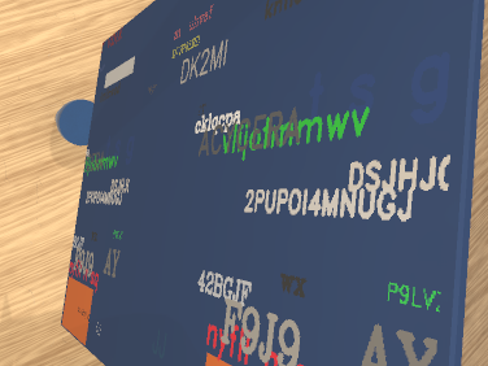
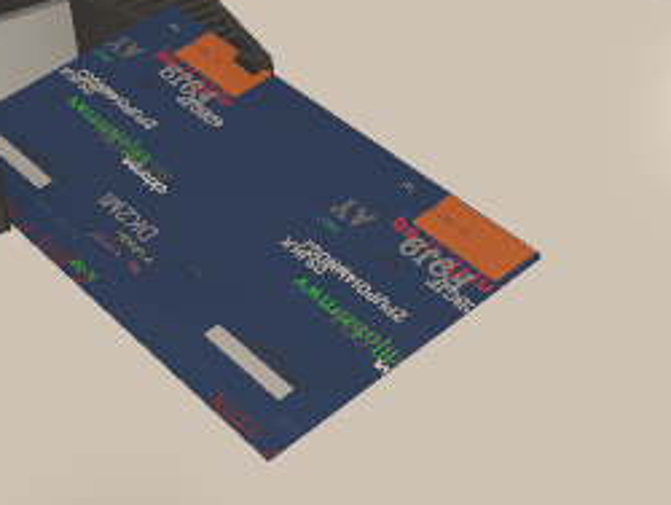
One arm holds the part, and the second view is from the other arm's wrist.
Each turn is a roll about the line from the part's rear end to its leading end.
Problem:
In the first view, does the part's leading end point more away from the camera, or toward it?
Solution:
away
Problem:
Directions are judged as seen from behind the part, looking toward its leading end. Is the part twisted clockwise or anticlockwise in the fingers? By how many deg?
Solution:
9.7° clockwise
